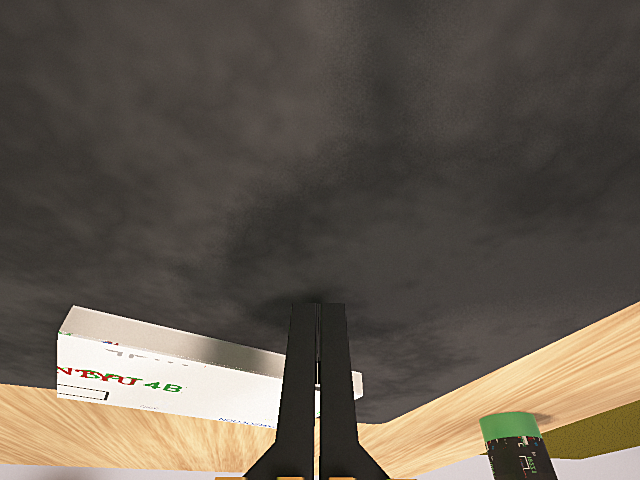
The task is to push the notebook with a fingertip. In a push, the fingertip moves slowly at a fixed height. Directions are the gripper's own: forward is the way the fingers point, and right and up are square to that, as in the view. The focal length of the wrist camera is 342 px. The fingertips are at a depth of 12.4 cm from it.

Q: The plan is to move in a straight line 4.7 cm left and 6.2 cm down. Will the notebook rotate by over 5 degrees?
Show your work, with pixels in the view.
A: The push goes from (318, 318) to (223, 377).
In the view, it goes mostly left.
The center of mass is at (209, 385).
The push's line passes through the center of mass.
Pushing left, through the center of mass, slides it with almost no turn.
Answer: No.

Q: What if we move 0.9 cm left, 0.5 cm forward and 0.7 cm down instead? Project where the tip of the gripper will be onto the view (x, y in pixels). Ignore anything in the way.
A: (294, 315)

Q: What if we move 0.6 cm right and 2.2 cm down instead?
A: (333, 343)

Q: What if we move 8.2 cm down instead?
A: (317, 391)
